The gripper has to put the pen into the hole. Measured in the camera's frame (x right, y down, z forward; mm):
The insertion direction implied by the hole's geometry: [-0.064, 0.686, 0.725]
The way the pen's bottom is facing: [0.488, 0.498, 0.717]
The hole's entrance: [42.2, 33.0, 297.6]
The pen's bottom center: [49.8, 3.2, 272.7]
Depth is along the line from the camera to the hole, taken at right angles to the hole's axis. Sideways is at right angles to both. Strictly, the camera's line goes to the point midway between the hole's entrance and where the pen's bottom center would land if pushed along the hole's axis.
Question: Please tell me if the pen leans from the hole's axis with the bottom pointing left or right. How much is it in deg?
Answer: 28° right
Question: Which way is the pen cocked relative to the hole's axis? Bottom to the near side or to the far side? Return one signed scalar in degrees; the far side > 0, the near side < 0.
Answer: 19
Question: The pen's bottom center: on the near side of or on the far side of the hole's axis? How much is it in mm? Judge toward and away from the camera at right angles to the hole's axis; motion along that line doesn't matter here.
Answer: 6 mm to the far side
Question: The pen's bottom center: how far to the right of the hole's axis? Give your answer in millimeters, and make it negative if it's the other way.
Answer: 3
